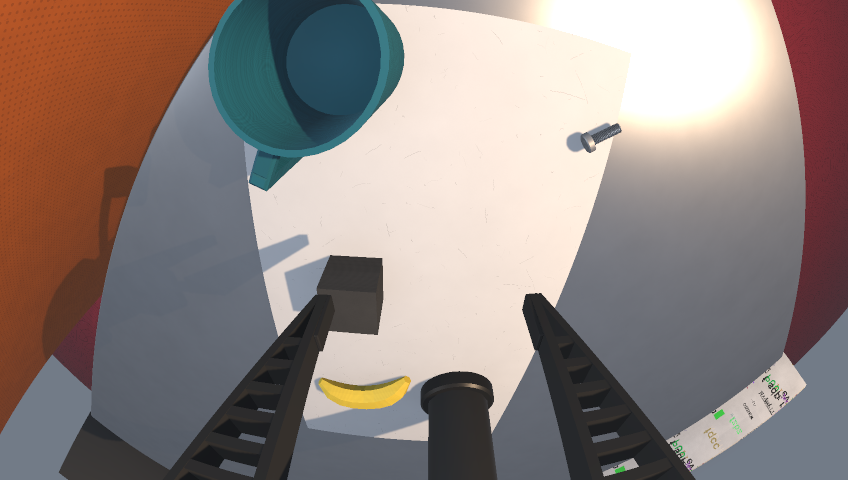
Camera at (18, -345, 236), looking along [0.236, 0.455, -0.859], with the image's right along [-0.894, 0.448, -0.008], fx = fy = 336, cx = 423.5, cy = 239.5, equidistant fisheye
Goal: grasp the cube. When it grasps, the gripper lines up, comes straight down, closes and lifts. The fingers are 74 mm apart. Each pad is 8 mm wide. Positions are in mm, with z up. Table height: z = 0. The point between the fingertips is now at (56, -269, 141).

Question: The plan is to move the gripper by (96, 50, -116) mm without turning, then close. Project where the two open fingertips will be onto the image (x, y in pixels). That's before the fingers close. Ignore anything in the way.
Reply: (308, 286) and (394, 288)

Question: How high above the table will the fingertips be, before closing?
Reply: 24 mm

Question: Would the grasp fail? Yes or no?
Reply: No
